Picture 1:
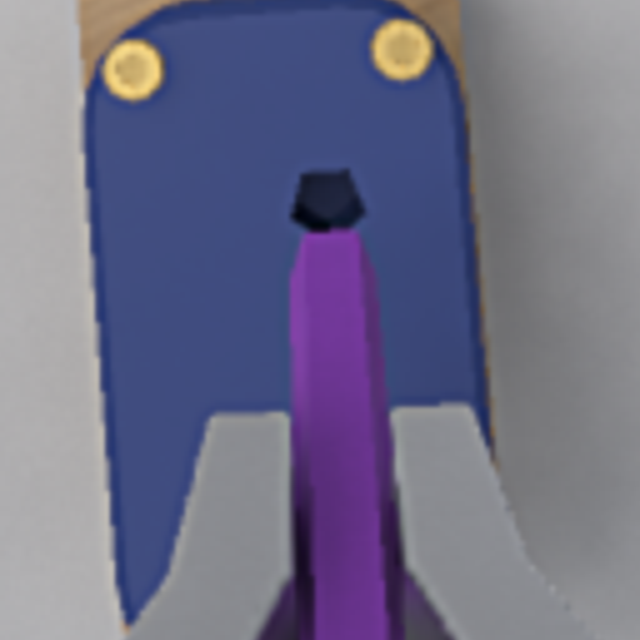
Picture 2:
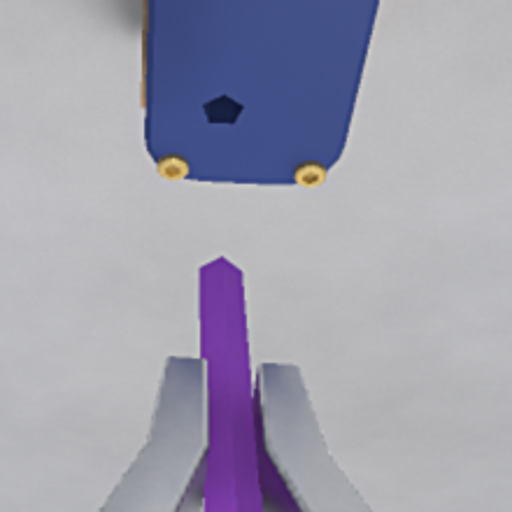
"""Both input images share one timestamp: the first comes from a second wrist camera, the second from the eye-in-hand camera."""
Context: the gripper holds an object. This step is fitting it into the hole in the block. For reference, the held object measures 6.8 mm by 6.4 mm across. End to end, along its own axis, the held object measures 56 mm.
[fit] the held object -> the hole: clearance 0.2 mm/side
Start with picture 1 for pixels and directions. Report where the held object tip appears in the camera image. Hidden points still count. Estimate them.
(332, 264)
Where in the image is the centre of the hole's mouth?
(327, 204)
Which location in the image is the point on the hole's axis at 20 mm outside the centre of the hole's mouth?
(330, 234)
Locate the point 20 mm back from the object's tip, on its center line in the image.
(339, 404)
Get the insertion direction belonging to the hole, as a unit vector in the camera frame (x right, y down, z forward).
[0.02, 0.05, 1.00]
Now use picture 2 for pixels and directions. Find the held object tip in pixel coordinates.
(219, 275)
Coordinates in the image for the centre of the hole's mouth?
(222, 110)
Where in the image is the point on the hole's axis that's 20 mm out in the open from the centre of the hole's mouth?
(221, 196)
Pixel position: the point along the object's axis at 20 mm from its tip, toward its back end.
(223, 352)
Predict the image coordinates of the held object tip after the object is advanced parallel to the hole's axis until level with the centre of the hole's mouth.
(222, 110)
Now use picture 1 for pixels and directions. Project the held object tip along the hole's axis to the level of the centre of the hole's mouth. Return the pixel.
(327, 204)
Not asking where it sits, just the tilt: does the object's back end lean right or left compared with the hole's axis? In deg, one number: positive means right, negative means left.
0.7
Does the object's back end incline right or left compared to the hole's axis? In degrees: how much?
0.7° right
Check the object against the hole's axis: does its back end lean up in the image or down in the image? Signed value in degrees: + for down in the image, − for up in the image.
20.1
